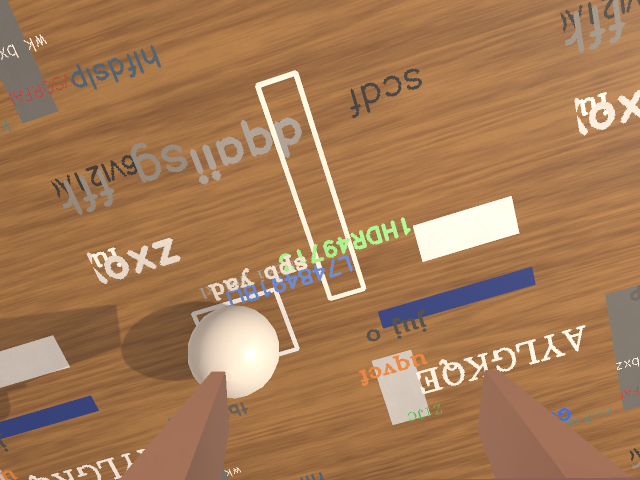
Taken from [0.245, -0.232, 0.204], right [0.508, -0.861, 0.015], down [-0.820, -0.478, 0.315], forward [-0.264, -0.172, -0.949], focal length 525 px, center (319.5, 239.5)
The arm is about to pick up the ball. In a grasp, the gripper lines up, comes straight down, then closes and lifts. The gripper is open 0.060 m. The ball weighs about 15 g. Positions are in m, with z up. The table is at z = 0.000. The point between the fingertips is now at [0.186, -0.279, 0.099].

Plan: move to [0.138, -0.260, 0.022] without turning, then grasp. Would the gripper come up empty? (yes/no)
no

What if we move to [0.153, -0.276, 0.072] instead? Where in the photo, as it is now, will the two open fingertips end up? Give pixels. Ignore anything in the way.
[183, 423] and [383, 422]

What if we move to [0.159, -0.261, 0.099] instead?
[112, 452] and [358, 450]

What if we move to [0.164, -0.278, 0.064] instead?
[210, 385] and [404, 384]
